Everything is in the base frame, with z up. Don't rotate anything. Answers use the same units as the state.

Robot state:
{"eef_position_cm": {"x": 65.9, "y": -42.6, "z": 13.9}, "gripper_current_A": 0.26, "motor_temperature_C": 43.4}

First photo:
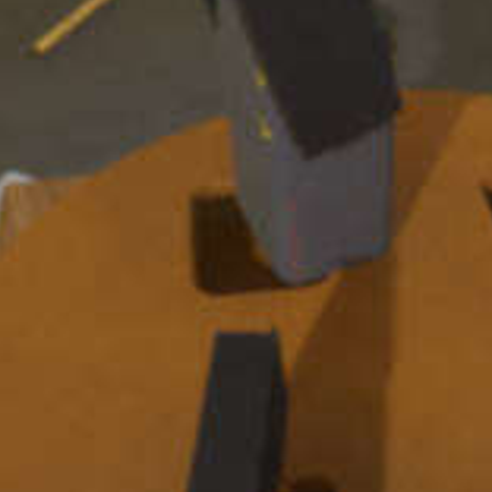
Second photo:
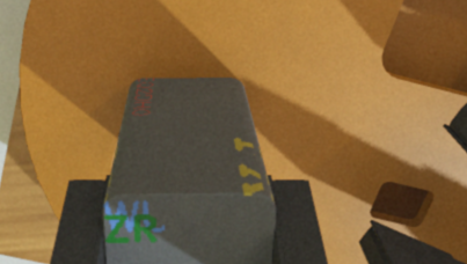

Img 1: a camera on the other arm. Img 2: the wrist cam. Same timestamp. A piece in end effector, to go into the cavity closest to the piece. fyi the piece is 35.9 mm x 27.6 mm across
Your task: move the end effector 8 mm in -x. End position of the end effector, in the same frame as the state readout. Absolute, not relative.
{"x": 65.1, "y": -42.6, "z": 13.9}
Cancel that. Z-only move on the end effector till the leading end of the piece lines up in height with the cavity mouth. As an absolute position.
{"x": 65.9, "y": -42.6, "z": 13.9}
